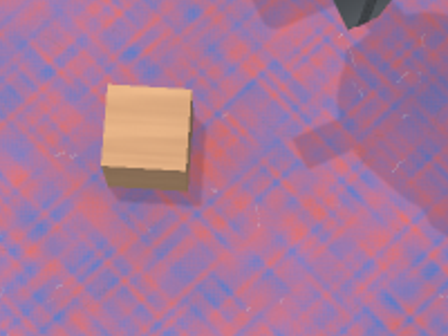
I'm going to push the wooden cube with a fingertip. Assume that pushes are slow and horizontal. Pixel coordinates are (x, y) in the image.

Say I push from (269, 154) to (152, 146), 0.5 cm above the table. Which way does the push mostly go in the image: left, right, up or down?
left

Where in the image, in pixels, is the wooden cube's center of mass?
(148, 139)

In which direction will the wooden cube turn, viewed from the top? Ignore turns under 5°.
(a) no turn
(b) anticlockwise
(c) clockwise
a
